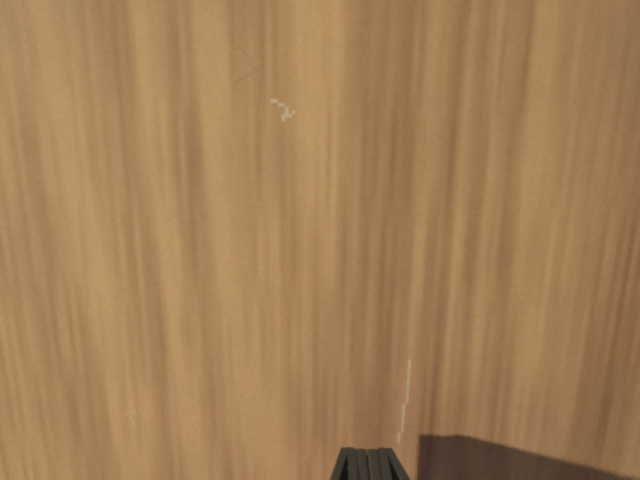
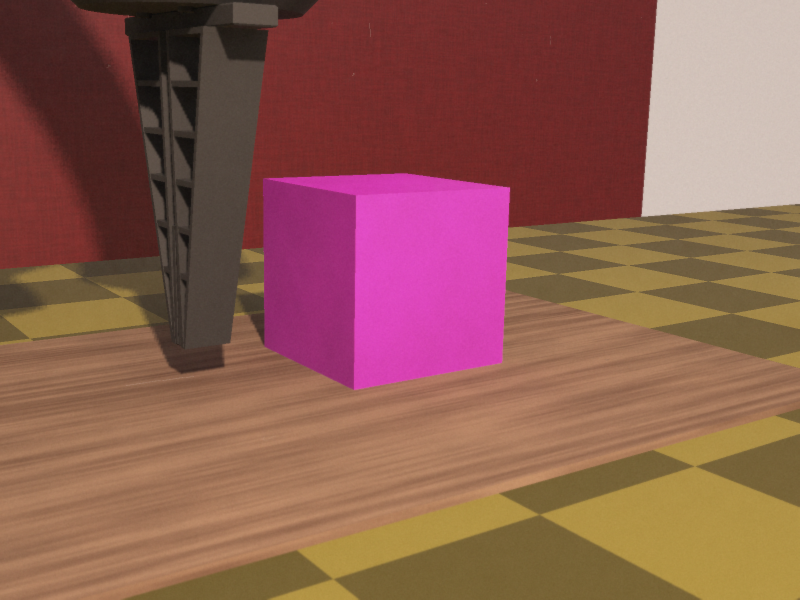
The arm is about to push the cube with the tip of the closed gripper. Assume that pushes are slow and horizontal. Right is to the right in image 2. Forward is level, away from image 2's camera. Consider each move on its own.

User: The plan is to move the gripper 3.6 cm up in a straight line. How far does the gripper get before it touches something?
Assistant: All the way

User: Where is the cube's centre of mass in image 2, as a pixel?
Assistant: [382, 270]

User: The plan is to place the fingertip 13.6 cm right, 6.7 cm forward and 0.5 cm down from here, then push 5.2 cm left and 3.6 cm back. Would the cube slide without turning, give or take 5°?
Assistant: No

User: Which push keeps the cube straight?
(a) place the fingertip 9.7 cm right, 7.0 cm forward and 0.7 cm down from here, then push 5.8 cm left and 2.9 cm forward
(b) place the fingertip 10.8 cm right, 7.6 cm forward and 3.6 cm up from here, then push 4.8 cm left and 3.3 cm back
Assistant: (b)

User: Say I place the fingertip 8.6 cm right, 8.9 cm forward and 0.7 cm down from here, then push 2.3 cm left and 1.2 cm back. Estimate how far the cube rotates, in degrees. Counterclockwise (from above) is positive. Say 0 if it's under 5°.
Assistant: 8
